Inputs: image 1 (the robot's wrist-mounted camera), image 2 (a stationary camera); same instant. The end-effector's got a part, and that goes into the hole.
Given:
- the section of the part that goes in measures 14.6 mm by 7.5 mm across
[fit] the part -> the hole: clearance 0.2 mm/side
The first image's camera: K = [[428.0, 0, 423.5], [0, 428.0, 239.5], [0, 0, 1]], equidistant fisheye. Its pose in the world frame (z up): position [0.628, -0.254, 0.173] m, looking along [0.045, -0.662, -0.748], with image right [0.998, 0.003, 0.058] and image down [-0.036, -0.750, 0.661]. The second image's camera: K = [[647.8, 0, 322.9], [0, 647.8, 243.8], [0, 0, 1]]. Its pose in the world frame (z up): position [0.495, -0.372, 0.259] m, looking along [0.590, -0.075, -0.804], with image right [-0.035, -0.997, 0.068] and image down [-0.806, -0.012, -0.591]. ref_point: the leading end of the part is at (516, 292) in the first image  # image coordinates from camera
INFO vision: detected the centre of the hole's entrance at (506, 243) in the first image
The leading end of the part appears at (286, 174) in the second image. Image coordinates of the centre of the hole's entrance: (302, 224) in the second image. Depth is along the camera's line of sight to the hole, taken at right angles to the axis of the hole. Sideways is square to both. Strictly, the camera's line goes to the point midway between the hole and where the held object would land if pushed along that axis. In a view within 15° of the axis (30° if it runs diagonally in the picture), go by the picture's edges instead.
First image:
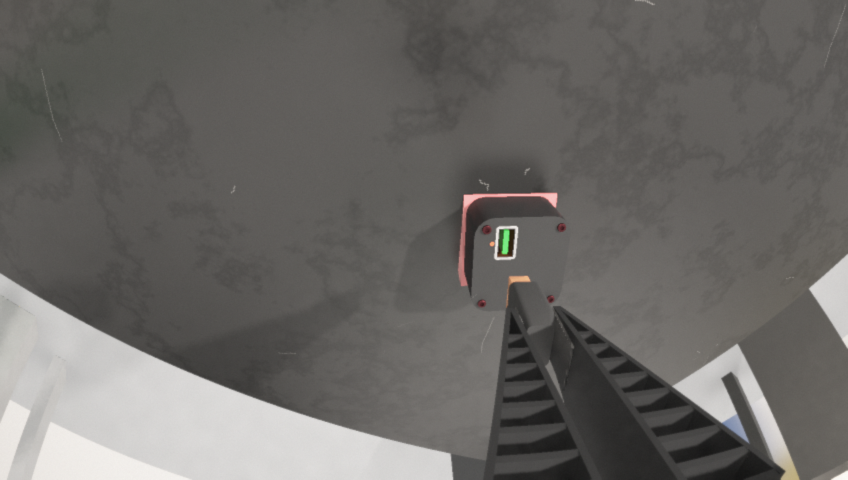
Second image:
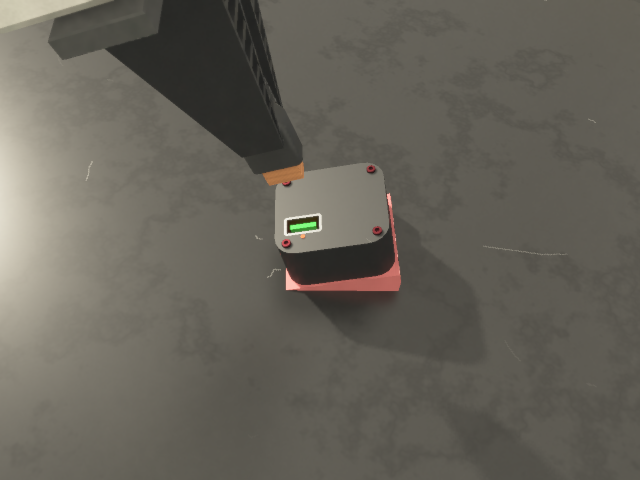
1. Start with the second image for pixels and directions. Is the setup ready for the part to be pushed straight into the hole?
Not yet. Swing the part's rear end 7° right, pivoting on its tip. Move the part 0.6 mm left and 4.8 mm to the far side. Then guide it straight in.
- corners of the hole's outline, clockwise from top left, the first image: (498, 228), (515, 228), (513, 256), (496, 257)
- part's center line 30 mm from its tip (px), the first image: (533, 335)
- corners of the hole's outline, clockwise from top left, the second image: (286, 220), (318, 215), (319, 229), (286, 233)
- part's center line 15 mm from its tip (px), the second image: (273, 151)
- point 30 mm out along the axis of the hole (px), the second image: (287, 181)
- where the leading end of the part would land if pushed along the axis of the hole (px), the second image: (306, 232)
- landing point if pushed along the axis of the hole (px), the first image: (496, 246)
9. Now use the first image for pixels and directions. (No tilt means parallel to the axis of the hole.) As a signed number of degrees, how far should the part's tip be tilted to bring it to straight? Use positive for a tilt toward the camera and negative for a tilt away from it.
+7°
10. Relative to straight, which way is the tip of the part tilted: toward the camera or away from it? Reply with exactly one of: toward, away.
away
